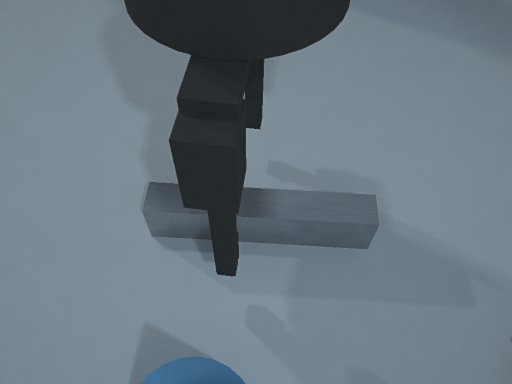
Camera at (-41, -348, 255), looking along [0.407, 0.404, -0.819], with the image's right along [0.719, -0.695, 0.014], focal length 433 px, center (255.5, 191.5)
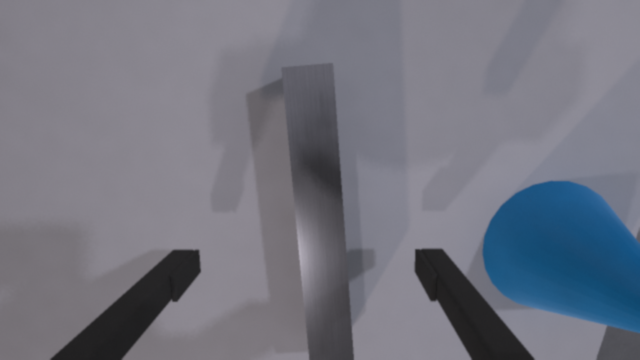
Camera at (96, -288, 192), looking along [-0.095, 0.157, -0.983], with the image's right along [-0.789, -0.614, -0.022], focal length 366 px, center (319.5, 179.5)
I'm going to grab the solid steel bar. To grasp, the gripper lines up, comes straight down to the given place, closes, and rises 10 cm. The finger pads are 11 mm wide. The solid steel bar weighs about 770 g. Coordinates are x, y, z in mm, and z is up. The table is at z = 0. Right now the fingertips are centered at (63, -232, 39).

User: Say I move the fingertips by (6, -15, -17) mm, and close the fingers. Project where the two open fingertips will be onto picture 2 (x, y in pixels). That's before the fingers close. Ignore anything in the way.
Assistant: (219, 216) and (416, 214)

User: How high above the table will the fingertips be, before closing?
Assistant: 22 mm

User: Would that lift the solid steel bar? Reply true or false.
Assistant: true
